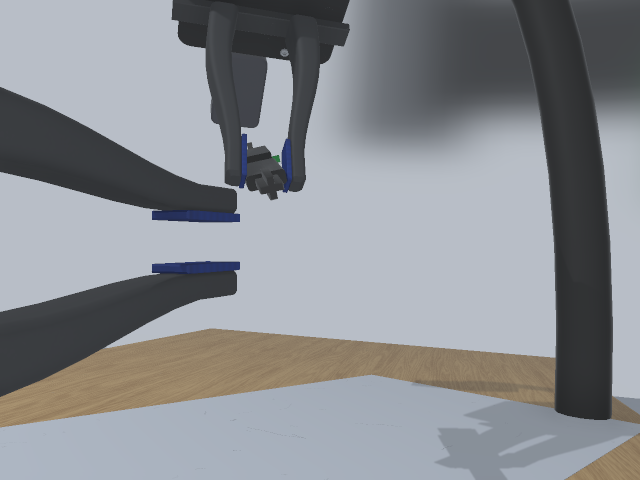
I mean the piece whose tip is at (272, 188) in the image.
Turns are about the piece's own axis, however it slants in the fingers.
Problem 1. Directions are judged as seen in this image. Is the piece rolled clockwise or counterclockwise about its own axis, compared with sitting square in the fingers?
Counterclockwise
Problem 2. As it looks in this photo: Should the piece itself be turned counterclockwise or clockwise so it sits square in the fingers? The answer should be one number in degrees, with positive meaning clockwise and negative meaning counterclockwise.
19
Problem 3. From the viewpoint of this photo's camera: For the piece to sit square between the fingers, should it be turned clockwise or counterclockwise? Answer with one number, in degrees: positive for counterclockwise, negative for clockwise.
-19
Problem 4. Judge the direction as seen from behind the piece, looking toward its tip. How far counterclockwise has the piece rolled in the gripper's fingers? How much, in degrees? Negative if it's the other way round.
-19
